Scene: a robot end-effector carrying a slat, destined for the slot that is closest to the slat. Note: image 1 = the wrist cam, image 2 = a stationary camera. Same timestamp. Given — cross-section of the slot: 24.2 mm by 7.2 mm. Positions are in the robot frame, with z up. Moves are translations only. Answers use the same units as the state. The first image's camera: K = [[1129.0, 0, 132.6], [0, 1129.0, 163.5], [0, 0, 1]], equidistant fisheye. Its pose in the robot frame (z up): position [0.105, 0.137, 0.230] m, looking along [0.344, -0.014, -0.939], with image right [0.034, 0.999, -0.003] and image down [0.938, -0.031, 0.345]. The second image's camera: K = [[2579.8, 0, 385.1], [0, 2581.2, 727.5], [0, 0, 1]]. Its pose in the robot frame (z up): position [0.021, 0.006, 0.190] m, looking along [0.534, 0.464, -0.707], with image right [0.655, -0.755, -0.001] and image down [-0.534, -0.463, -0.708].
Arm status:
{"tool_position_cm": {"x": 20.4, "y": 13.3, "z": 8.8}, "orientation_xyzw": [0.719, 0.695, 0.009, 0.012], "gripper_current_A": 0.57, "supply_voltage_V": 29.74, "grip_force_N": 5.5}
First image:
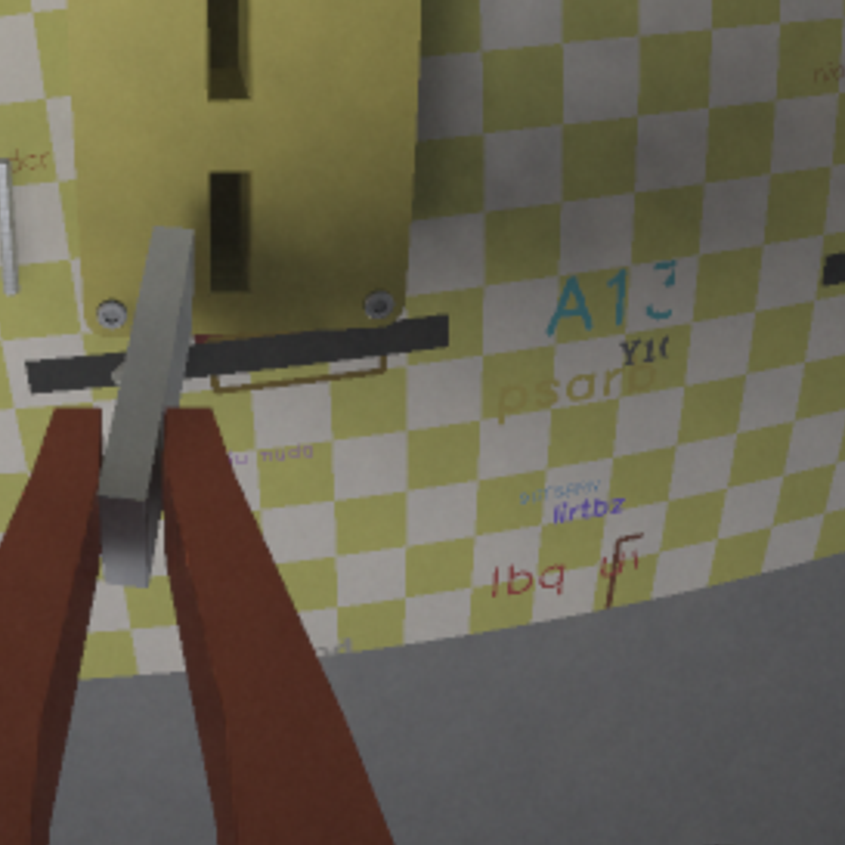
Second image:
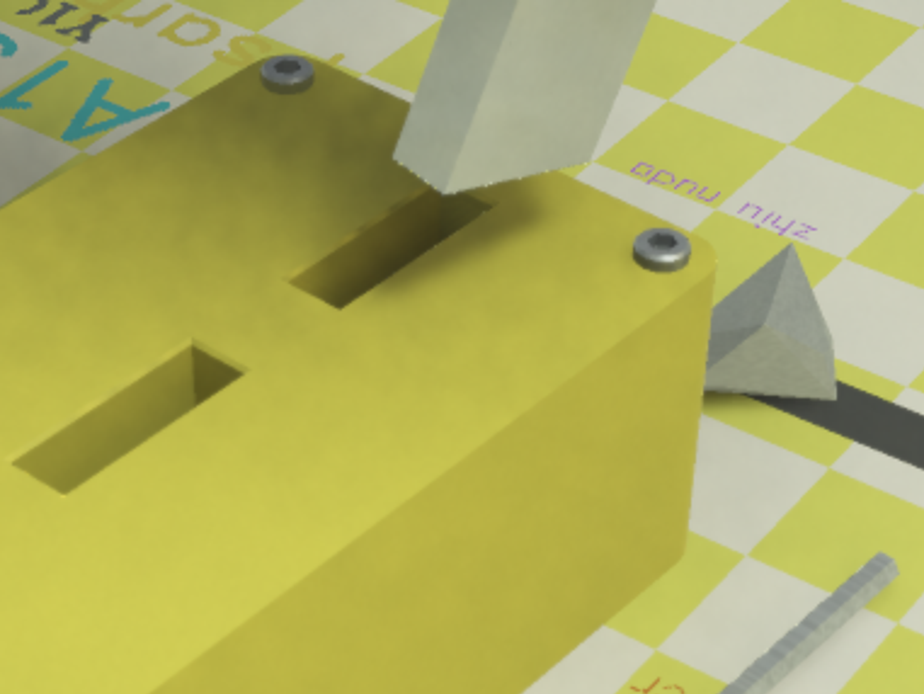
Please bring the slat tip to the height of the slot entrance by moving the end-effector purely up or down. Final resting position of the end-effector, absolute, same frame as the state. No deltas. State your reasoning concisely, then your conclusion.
Now at {"x": 20.4, "y": 13.3, "z": 8.8}
Move by {"x": 0.0, "y": 0.0, "z": -1.3}
x: 20.4 + 0.0 = 20.4
y: 13.3 + 0.0 = 13.3
z: 8.8 - 1.3 = 7.5
Answer: {"x": 20.4, "y": 13.3, "z": 7.5}

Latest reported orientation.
[0.719, 0.695, 0.009, 0.012]
